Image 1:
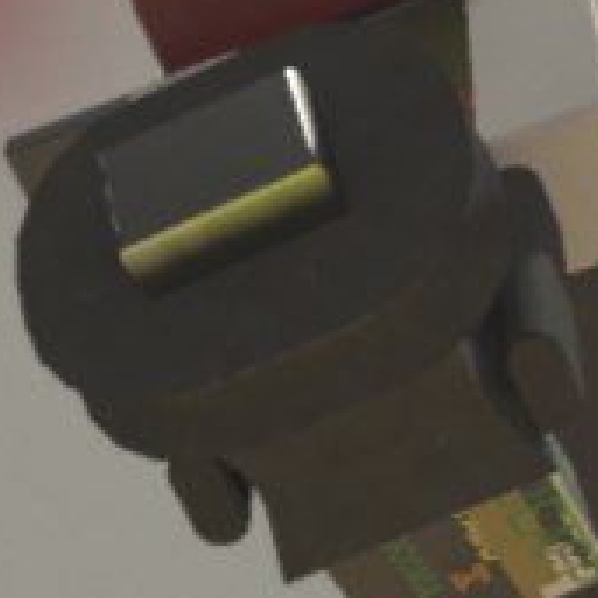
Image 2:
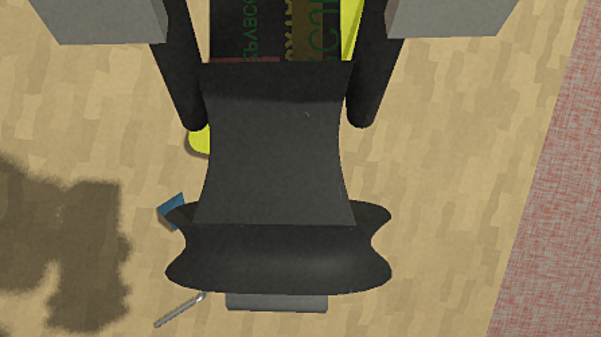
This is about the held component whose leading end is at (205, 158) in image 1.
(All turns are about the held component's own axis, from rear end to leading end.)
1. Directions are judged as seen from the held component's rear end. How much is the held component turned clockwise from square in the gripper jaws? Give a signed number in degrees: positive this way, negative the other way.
4

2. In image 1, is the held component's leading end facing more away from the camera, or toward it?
Toward
